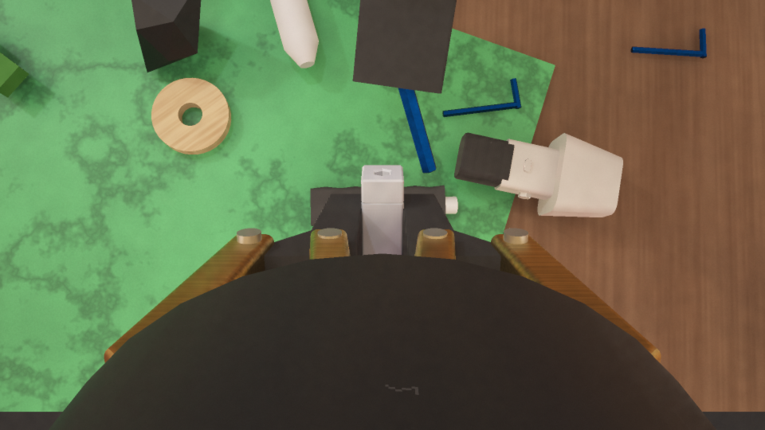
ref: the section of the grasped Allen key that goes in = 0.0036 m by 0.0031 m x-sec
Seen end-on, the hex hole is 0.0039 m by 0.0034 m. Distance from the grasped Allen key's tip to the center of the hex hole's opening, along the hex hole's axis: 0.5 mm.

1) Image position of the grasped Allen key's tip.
(429, 170)
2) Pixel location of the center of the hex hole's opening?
(382, 172)
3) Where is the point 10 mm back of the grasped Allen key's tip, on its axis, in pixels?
(418, 129)
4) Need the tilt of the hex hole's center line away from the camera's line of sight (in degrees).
69.2
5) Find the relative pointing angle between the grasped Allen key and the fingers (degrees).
23.8
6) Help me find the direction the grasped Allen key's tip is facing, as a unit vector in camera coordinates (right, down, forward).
[0.29, 0.88, 0.38]
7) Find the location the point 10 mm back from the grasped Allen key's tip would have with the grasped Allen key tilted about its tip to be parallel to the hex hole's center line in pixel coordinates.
(431, 128)
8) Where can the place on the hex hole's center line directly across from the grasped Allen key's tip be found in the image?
(382, 170)
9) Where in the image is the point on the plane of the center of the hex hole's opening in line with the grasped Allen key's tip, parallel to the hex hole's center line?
(429, 172)
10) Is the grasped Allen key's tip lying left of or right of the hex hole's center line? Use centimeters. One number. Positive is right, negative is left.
1.1
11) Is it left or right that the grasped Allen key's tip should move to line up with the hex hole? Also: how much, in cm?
1.1 cm left
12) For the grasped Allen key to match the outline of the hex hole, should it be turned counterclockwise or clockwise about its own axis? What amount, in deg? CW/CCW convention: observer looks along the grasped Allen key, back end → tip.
Hard to tell from this view: probably between 15.0 deg clockwise and 15.0 deg counterclockwise. I'd look again from closer, or from another side.
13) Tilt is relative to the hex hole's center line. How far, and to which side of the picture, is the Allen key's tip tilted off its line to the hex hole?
16.8° to the right
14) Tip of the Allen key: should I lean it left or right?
Left.
